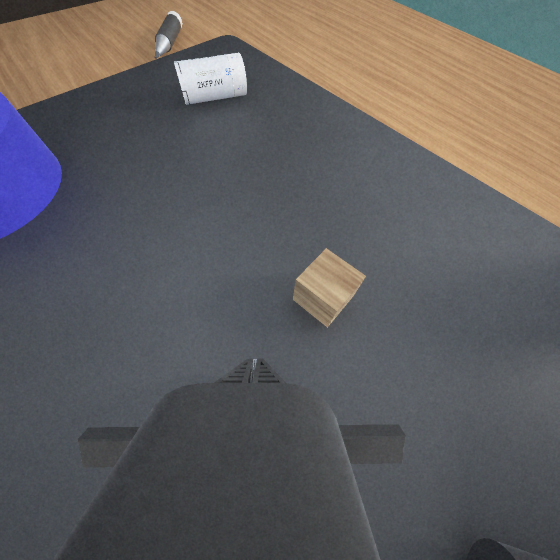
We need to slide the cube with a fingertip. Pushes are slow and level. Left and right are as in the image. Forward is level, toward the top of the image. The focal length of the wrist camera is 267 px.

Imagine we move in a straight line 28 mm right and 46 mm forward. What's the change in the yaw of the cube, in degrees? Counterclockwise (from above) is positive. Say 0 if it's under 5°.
-19

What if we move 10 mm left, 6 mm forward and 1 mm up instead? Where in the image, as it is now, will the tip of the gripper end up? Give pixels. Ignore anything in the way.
[236, 355]

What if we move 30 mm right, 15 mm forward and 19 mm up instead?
[315, 328]

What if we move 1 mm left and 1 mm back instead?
[253, 369]
